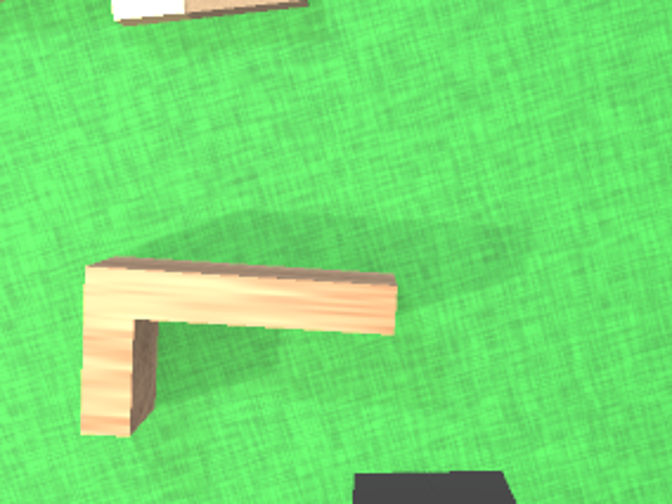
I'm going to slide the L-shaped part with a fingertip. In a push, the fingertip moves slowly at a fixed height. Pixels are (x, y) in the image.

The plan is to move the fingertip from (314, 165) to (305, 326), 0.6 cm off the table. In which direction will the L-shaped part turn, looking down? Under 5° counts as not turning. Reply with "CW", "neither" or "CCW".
CW
